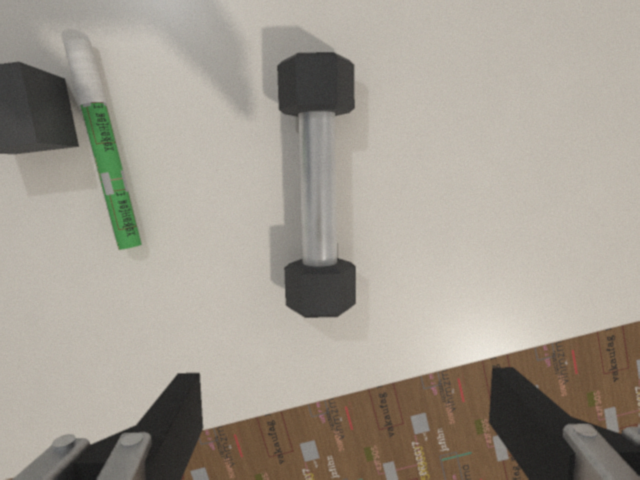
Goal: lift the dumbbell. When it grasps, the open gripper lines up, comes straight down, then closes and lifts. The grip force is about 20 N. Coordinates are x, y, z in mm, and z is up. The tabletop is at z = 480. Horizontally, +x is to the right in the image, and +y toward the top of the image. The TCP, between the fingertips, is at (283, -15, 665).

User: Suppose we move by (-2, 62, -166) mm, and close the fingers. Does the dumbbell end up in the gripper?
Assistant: Yes.
